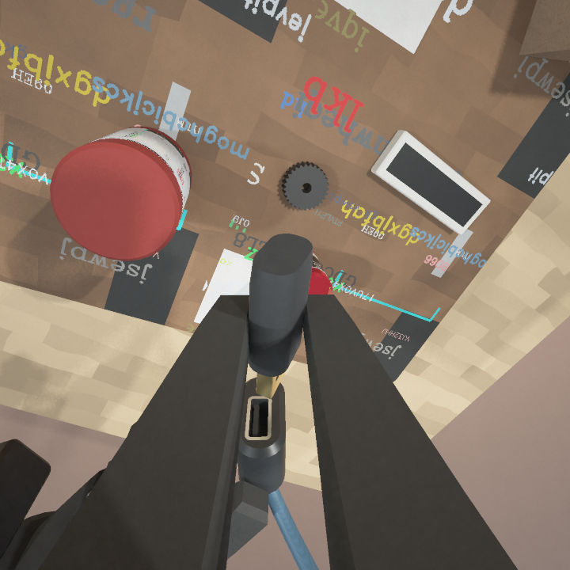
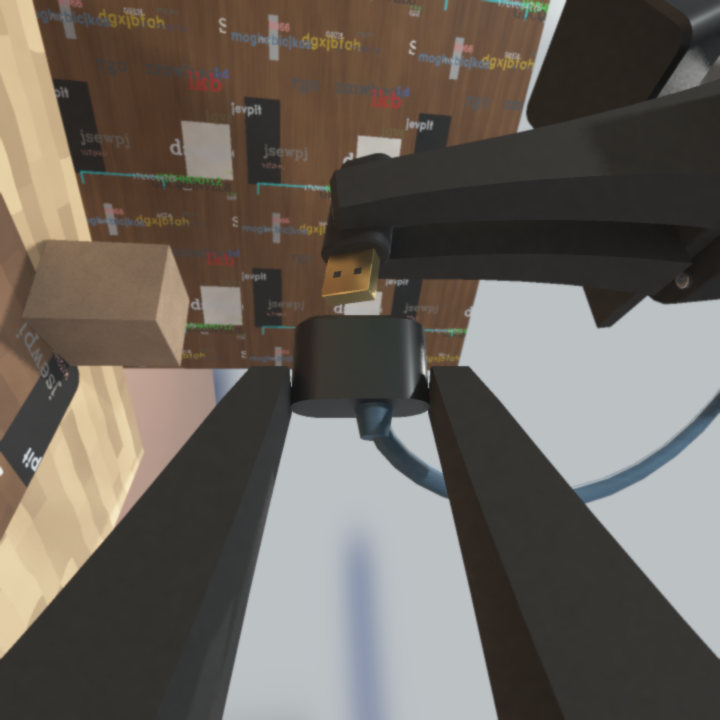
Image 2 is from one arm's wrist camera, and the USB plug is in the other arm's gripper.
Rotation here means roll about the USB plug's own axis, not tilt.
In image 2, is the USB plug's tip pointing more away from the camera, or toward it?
Toward
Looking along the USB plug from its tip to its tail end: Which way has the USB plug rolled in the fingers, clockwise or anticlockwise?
Anticlockwise
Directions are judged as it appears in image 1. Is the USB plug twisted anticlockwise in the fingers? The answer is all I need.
No
